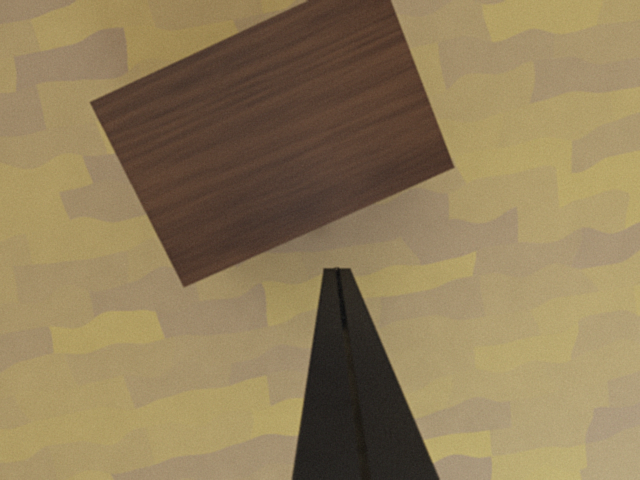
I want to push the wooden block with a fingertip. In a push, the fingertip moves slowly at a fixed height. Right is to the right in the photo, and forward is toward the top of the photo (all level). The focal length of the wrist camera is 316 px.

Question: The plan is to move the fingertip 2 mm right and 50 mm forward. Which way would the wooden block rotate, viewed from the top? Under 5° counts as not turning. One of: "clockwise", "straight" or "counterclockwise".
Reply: counterclockwise
